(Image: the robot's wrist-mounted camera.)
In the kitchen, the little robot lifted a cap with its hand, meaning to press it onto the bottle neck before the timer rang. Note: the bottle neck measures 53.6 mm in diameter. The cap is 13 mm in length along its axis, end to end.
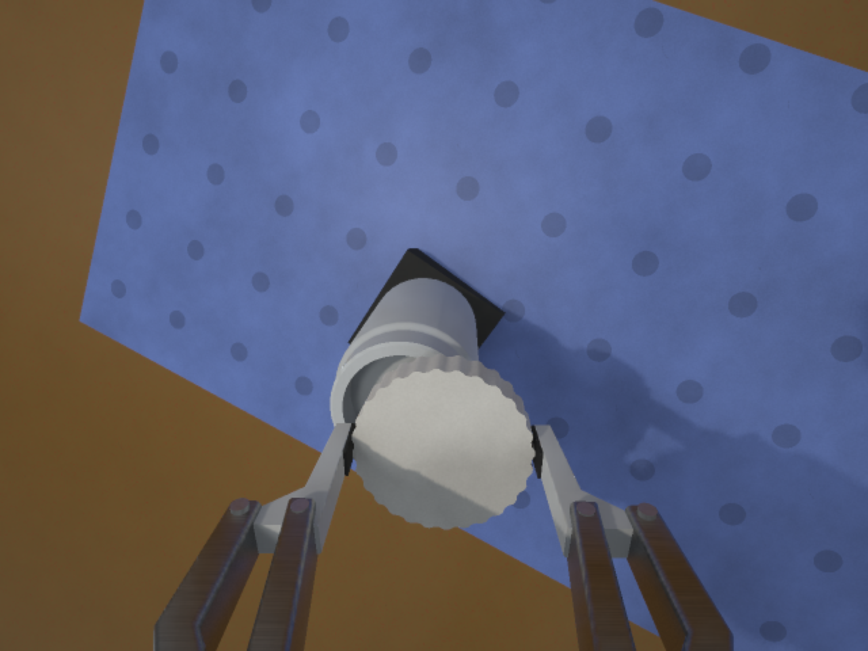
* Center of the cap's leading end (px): (444, 433)
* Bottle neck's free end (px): (402, 411)
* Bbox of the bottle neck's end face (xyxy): [332, 345, 472, 472]
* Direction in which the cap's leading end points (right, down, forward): [0.08, -0.31, 0.95]
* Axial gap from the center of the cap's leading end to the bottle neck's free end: 10.1 mm
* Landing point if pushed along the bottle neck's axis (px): (445, 419)

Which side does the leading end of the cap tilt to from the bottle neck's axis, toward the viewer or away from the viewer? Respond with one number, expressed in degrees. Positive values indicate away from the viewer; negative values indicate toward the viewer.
-1

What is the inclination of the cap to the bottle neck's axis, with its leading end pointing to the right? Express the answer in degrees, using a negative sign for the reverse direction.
+2
